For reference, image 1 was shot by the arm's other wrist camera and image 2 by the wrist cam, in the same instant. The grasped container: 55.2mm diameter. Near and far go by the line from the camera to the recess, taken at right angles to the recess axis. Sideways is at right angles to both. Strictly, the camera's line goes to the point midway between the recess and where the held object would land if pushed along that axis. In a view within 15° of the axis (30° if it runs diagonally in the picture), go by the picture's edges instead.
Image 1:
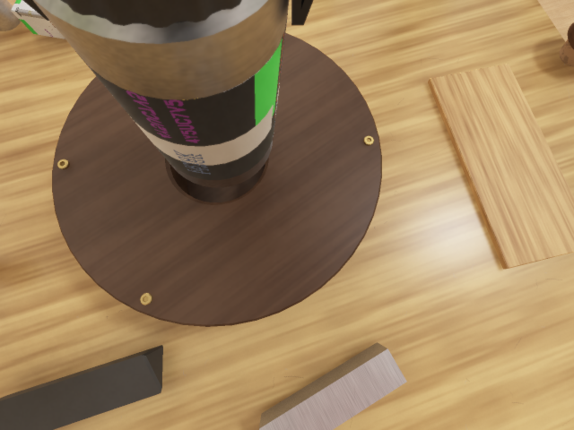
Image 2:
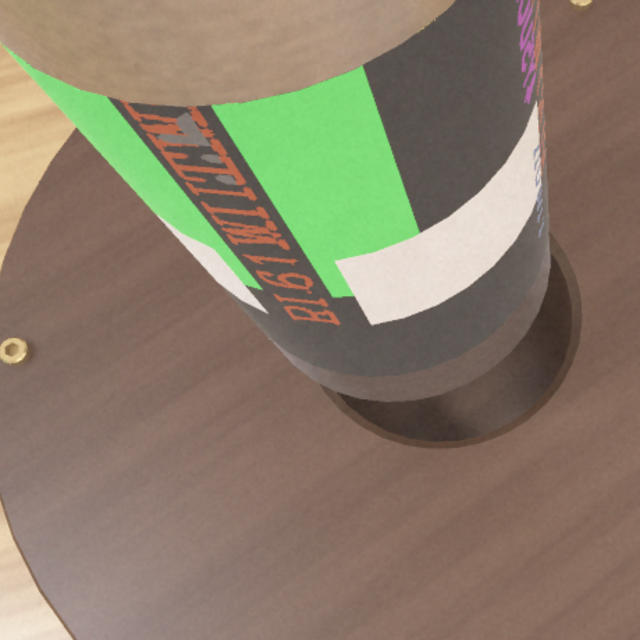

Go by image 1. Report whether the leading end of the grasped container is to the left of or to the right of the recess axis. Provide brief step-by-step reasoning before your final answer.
Leading end at [218, 136], recess at [217, 155]
Gap along the axis ≈ 21.7 mm
Pushed straight in, it lands at [226, 155]
Its miss has a component of 8.5 px to the right
Scale that way ≈ 1.72 px/mm
Offset = 8.5 / 1.72 = 4.9 mm
=> right
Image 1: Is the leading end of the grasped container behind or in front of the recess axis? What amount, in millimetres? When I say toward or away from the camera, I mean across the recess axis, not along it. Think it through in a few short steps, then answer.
Image 1: leading end at [218, 136], recess at [217, 155]
Image 2: leading end at [404, 267], recess at [442, 311]
Let g be the gap along the axis, d the offset away from image 1's camera, and s the offset to the right in image 1
s ≈ 4.9 mm
In image 1 it looks 7.9 mm out along the axis: 0.47 g + 0.88 d - 0.03 s = 7.9
In image 2 it looks 9.5 mm out along the axis: 0.39 g - 0.9 d - 0.22 s = 9.5
Solving: g = 21.6 mm, d = -2.4 mm
=> 2.4 mm in front
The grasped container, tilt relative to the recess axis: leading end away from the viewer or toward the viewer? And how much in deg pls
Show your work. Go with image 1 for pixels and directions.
If it were straight, the grasped container would be seen about 31° from end-on
It's seen about 26° from end-on
Its top leans 31 - 26 = 5° toward the viewer, so its leading end points away from the viewer
=> 5° away
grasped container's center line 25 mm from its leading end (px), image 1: [211, 110]
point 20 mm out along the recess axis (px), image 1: [209, 138]
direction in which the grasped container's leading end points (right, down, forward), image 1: [-0.10, 0.18, 0.98]
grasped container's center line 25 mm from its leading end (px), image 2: [372, 189]
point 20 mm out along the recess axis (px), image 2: [434, 271]
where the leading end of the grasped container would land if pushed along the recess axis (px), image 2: [416, 311]
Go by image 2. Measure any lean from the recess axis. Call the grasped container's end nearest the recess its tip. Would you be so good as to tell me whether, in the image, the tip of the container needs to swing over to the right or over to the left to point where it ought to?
It needs to swing 4° over to the left.
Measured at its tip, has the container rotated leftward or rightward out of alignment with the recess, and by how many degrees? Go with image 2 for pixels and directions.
Rightward, 4°
